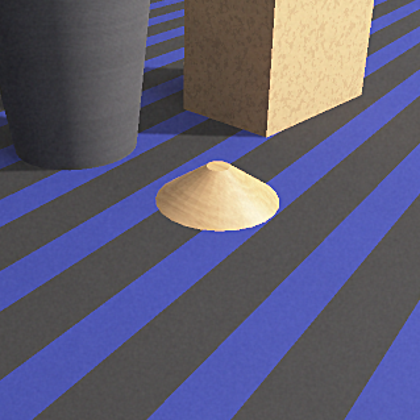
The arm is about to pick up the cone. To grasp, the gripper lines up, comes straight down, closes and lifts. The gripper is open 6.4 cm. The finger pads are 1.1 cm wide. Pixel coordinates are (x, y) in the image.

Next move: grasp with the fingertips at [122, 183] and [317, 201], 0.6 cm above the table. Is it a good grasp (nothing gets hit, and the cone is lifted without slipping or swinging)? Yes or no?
No
